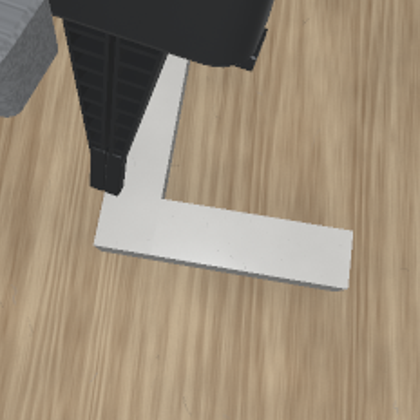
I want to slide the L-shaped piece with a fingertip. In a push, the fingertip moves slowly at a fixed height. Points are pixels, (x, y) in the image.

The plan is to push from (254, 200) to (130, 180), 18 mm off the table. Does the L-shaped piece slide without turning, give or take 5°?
Yes.
